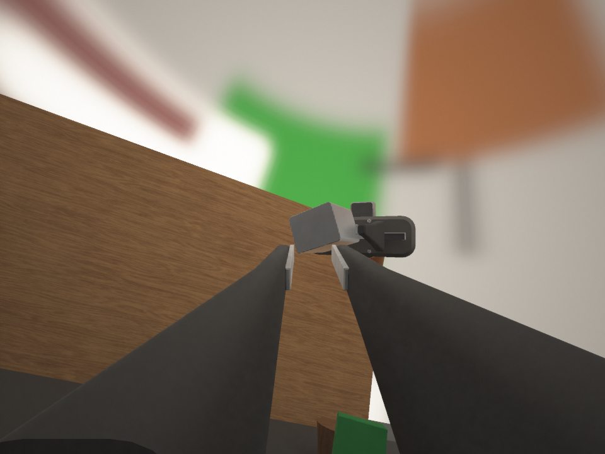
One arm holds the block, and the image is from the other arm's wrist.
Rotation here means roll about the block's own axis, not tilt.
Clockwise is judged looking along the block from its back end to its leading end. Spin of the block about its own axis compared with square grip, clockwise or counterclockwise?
Clockwise
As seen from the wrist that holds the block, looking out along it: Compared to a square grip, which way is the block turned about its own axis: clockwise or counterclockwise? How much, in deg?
17 degrees clockwise
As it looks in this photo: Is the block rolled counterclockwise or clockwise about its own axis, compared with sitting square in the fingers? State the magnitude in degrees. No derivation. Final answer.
17 degrees counterclockwise
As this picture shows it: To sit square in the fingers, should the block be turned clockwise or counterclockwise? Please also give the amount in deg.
17 degrees clockwise
